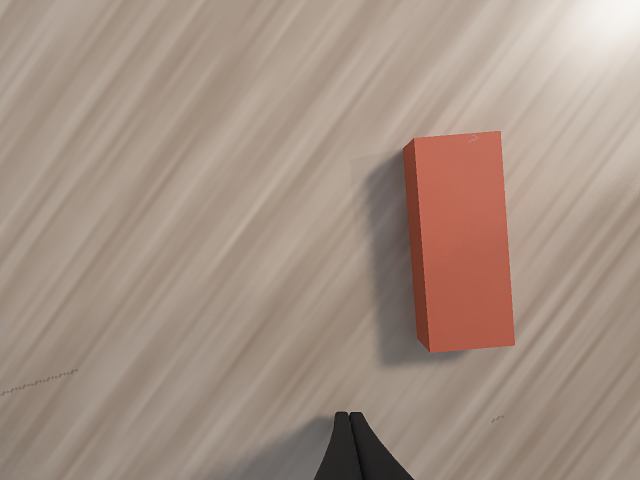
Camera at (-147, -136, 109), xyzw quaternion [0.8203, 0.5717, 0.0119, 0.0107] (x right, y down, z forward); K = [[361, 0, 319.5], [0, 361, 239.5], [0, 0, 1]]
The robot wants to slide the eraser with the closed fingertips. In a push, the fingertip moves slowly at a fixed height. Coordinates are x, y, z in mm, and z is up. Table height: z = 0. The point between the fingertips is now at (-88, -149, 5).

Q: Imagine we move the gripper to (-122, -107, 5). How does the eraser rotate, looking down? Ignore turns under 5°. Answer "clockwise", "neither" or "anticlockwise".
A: anticlockwise
